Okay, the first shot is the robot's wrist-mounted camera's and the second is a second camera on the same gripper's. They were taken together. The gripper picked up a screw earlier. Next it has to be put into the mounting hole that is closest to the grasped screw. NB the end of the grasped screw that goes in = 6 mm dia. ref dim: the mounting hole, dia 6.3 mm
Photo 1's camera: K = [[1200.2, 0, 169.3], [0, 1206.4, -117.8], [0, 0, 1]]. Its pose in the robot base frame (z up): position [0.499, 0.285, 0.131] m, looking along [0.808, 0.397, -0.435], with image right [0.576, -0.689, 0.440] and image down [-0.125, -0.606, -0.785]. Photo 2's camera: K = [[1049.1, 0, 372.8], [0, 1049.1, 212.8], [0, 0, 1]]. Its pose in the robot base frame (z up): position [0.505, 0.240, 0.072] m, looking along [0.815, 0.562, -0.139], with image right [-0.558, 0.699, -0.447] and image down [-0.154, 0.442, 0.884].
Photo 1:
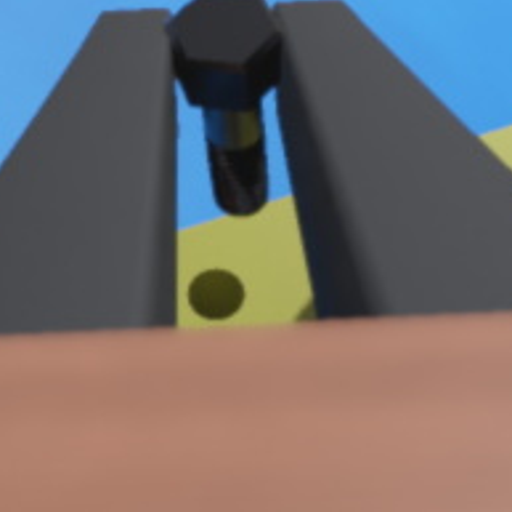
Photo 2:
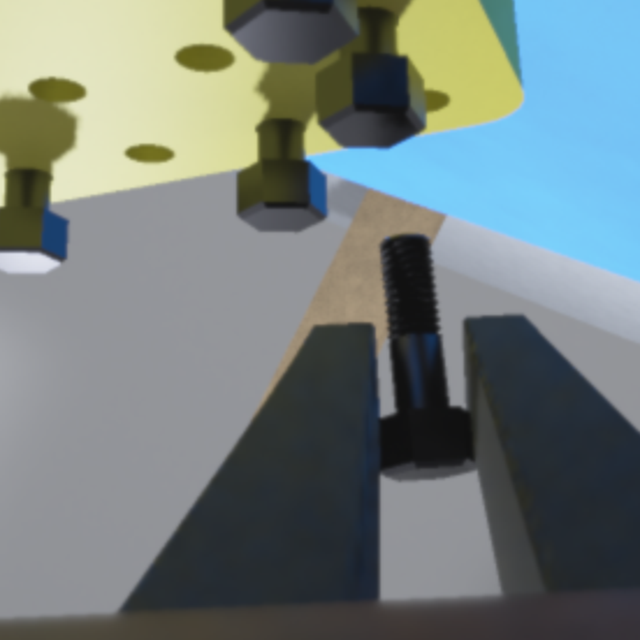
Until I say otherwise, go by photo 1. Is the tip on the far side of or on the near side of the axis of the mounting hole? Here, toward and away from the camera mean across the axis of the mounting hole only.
far side
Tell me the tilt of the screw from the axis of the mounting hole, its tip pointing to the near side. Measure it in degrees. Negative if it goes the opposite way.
-2.1
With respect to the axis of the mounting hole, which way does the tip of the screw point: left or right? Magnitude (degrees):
2.7° right
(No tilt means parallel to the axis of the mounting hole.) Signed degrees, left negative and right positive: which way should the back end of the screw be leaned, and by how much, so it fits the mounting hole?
+2.7°
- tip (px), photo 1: (241, 193)
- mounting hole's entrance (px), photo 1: (216, 294)
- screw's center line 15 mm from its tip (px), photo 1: (231, 100)
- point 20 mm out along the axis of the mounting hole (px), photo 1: (209, 181)
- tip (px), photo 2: (404, 241)
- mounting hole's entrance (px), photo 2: (423, 101)
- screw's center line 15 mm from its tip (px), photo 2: (419, 373)
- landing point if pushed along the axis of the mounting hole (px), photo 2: (396, 105)
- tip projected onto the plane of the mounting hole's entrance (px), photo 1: (243, 286)
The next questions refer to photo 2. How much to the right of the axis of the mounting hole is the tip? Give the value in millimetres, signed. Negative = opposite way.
-3.1
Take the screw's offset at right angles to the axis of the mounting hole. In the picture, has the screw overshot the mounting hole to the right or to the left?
It has overshot to the left.
